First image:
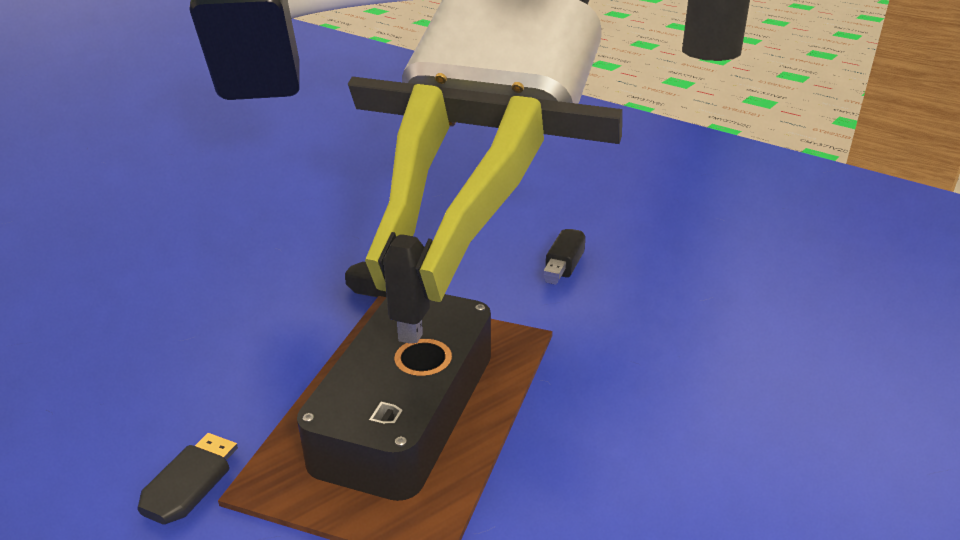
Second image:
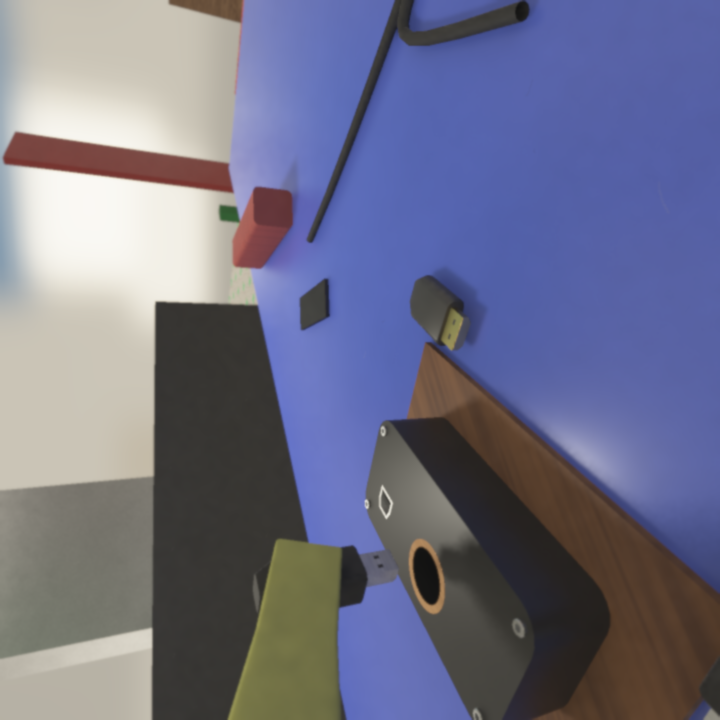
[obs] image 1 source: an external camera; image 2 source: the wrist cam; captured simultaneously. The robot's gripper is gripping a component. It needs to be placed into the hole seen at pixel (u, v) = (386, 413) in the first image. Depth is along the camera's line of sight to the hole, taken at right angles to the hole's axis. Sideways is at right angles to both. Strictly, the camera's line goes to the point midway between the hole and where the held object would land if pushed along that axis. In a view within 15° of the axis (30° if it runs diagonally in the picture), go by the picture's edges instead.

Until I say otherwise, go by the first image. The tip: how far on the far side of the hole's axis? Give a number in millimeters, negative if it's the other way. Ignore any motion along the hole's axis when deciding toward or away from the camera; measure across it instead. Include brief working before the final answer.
The first image: tip at x=411, y=337, hole at x=386, y=413
The second image: tip at x=392, y=566, hole at x=385, y=503
Let g be the gap along the axis, d the offset away from the first image's camera, and s the offset to the right in the first image
s ≈ 11.5 mm
In the first image it looks 27.9 mm out along the axis: 0.73 g + 0.68 d - 0.02 s = 27.9
In the second image it looks 0.5 mm out along the axis: 0.91 g - 0.39 d + 0.13 s = 0.5
Solving: g = 11.4 mm, d = 29.1 mm
Final answer: +29.1
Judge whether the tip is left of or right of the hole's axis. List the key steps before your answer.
Tip at x=411, y=337, hole at x=386, y=413
Gap along the axis ≈ 11.5 mm
Pushed straight in, it lands at x=412, y=360
Its miss has a component of 30.4 px right
Scale that way ≈ 2.64 px/mm
Offset = 30.4 / 2.64 = 11.5 mm
Final answer: Right
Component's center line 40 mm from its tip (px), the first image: x=405, y=250
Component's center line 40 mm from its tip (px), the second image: x=269, y=590
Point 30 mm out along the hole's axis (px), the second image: x=310, y=513
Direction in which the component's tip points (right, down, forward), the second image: [0.92, -0.01, 0.39]
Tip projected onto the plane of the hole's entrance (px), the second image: x=423, y=560
